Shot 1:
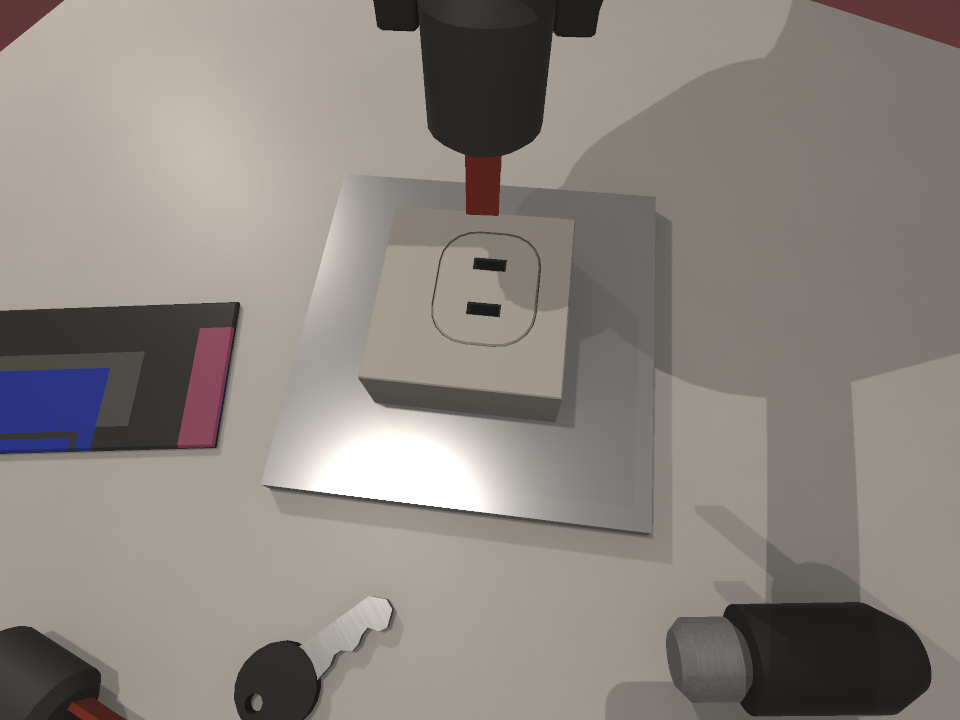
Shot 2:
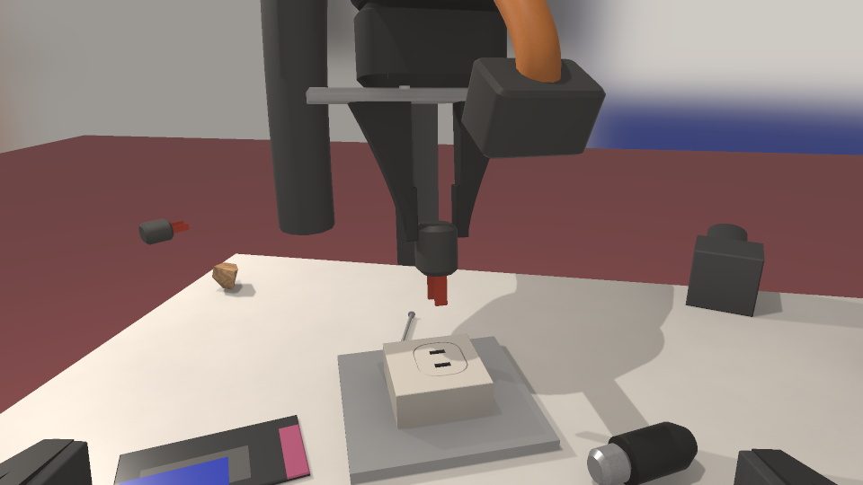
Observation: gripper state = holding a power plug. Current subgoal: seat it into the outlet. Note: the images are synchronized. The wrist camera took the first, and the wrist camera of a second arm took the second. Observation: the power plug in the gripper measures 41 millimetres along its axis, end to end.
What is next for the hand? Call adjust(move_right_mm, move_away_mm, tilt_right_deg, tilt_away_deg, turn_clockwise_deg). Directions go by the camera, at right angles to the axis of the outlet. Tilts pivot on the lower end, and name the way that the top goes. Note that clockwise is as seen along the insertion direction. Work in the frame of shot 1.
adjust(-0.7, -4.4, -3, -10, 4)
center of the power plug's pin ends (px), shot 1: (484, 191)
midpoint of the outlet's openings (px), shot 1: (486, 286)
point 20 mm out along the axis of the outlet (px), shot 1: (483, 239)
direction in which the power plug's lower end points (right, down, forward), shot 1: [-0.01, 0.54, 0.84]
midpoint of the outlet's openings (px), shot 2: (439, 358)
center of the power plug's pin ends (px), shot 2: (437, 302)
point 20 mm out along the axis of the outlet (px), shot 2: (439, 324)
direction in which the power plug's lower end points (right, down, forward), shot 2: [0.02, 0.98, 0.17]
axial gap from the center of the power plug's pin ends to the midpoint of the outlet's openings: 30.2 mm
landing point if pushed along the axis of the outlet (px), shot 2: (437, 353)
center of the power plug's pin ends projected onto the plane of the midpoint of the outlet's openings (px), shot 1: (488, 271)
